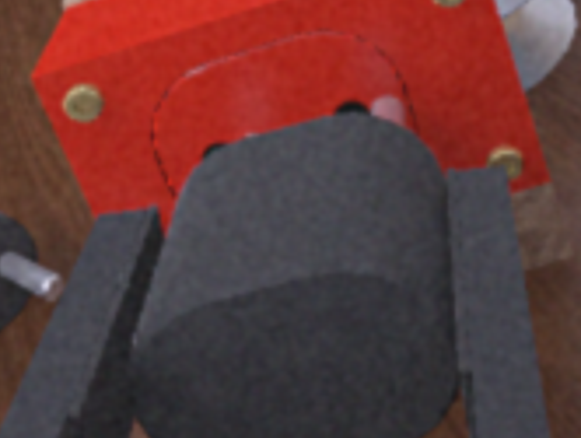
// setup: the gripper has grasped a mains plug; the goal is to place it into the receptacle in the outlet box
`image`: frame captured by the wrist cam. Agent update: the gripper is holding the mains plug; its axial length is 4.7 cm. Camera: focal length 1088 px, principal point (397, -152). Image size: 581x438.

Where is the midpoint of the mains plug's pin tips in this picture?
(321, 127)
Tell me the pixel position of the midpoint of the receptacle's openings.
(286, 137)
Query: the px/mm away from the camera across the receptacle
6.4
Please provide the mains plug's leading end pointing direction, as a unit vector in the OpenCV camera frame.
[-0.01, -0.27, 0.96]
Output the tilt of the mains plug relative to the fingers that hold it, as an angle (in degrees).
1.2 degrees
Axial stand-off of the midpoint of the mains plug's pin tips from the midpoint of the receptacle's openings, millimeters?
0.7 mm
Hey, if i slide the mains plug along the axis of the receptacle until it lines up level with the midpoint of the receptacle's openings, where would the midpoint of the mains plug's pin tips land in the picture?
(321, 124)
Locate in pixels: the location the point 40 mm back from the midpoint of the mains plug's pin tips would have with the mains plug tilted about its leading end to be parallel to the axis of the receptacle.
(324, 332)
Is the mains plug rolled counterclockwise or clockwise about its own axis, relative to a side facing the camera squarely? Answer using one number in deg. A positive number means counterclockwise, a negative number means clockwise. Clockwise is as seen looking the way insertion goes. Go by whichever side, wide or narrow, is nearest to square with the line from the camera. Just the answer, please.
+22.8
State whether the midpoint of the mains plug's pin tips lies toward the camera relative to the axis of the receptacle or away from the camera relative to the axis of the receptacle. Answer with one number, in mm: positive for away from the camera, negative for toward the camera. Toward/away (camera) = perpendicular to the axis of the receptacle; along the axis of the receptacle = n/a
-2.0
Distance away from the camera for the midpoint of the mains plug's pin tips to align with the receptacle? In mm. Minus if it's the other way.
+2.0
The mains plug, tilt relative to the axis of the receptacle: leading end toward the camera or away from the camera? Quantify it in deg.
Away, 0.6 degrees
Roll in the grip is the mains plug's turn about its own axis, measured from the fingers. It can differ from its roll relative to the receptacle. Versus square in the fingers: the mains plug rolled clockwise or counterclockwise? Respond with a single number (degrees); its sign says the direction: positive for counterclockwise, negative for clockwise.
+8.5
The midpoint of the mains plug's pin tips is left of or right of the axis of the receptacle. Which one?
Right
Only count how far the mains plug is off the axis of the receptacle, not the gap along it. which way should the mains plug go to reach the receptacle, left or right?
left
